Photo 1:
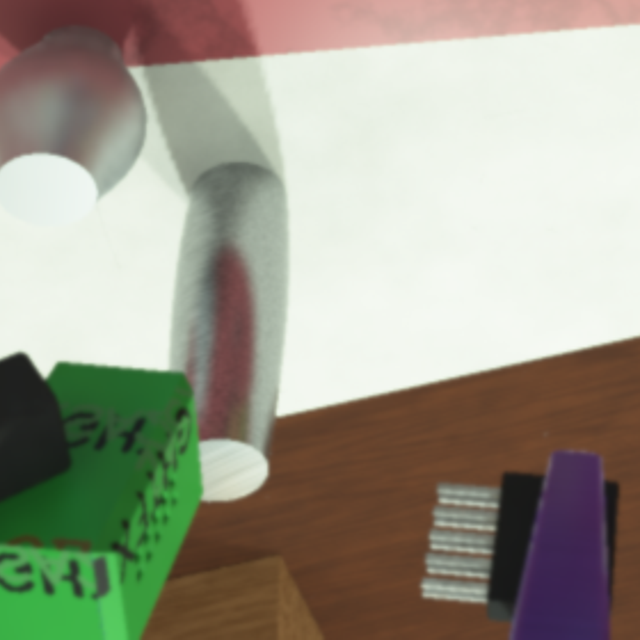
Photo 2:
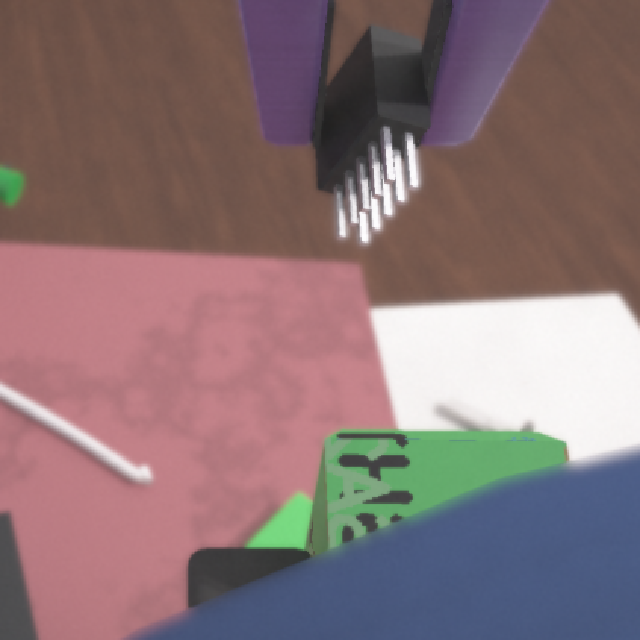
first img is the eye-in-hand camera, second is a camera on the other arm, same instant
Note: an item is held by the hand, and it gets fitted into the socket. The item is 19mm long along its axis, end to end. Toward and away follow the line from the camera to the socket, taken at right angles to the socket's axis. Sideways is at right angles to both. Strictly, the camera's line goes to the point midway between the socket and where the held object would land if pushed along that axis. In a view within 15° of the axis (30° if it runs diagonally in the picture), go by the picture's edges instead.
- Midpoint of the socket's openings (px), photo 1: (156, 526)
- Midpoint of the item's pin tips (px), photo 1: (431, 538)
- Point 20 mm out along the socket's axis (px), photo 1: (344, 544)
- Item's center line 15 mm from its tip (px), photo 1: (571, 551)
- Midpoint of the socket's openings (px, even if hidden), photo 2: (409, 477)
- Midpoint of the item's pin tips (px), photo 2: (375, 213)
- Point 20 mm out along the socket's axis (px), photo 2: (392, 282)
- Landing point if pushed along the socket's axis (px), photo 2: (397, 481)
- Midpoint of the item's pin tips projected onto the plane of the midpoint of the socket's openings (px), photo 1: (159, 513)
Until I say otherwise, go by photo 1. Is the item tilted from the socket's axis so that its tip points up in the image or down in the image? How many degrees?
0.0 degrees
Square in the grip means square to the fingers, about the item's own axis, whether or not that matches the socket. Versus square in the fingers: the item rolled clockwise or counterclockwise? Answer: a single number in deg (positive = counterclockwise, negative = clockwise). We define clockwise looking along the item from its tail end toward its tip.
+22.0
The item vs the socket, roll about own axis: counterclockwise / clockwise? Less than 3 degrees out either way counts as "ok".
Counterclockwise
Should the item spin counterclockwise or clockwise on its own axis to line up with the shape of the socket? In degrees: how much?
Clockwise, 22.0 degrees
